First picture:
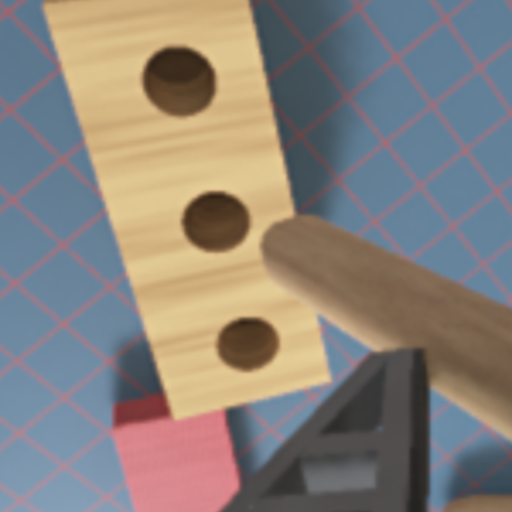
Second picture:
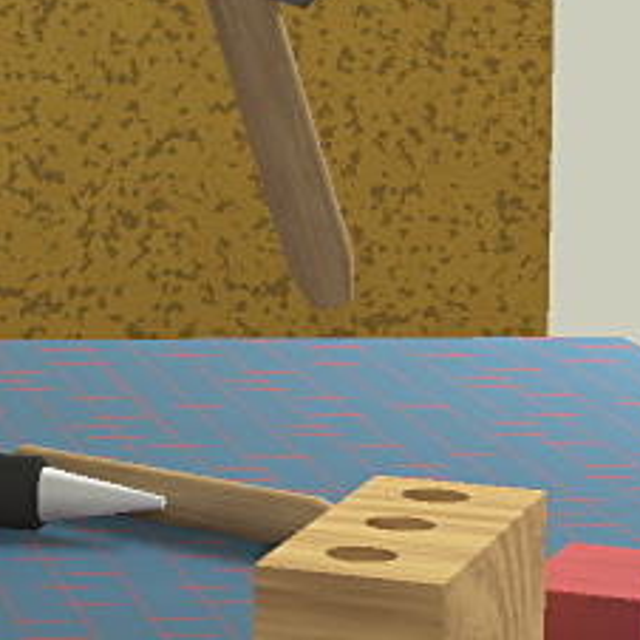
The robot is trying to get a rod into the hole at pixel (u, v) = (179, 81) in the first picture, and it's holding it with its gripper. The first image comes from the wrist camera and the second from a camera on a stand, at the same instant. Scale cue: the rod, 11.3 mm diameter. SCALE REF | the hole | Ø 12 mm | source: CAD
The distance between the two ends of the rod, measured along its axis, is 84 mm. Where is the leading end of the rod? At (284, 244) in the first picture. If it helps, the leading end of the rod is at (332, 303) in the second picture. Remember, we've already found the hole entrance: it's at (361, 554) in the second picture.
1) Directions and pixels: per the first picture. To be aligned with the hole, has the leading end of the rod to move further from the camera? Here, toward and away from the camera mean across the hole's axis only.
No

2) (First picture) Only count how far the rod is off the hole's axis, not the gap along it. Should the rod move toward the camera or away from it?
toward

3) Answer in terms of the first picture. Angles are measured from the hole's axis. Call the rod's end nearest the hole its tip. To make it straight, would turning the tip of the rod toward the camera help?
Yes

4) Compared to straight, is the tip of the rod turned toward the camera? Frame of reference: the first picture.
No

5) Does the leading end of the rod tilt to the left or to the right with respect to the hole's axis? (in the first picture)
Left

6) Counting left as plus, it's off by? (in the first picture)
-9 mm
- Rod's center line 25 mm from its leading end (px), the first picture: (357, 285)
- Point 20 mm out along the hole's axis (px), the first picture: (185, 117)
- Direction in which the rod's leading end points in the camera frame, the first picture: [-0.54, -0.28, 0.79]
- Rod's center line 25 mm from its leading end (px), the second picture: (290, 162)
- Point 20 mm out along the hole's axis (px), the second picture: (363, 433)
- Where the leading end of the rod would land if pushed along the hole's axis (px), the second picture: (329, 530)
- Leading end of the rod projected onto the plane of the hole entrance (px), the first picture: (256, 157)

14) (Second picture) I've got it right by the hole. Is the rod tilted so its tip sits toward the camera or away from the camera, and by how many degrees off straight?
Tip away from the camera, 3°

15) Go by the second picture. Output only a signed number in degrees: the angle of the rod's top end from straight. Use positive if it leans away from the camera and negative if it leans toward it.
-3
